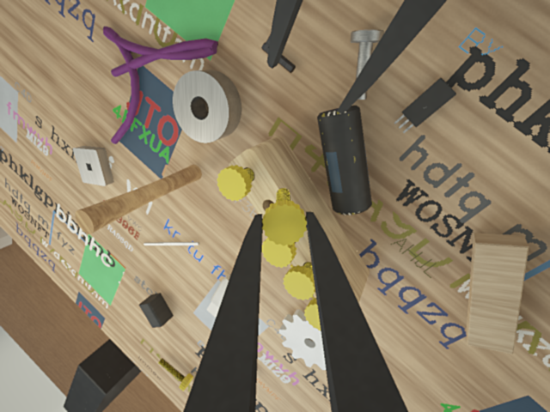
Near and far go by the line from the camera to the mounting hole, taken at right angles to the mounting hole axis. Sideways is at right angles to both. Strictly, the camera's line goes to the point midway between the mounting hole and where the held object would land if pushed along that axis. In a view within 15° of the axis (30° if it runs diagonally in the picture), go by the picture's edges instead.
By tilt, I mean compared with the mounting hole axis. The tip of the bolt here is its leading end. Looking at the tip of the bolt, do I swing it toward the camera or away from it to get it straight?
Toward

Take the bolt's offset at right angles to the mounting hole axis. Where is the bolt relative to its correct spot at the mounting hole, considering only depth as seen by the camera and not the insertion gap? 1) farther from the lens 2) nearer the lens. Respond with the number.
2
